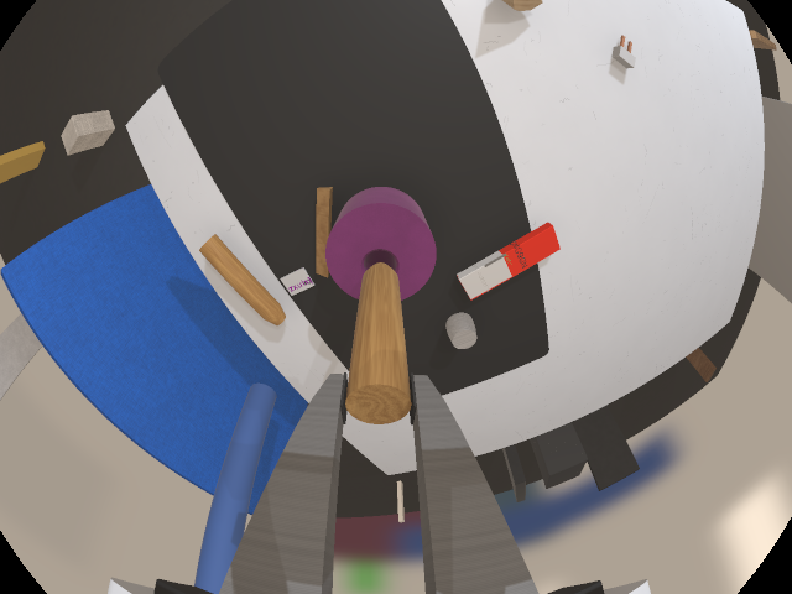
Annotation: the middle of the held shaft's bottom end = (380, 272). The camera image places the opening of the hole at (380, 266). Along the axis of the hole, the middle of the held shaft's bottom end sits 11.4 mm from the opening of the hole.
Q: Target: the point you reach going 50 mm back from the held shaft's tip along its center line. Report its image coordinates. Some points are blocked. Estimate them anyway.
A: (379, 307)
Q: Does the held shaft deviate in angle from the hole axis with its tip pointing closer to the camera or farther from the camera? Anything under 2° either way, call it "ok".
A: Farther
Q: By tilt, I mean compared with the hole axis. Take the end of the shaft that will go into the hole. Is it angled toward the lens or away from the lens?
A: Away from the lens
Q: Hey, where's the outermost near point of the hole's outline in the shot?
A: (380, 251)
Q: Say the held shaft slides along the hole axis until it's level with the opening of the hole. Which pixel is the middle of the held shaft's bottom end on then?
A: (380, 265)
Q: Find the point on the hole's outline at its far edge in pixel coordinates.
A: (379, 280)
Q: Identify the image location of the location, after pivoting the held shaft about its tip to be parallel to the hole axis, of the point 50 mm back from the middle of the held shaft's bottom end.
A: (379, 311)
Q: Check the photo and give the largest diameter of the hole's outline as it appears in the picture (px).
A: 33 px
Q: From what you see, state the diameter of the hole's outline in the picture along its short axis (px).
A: 29 px
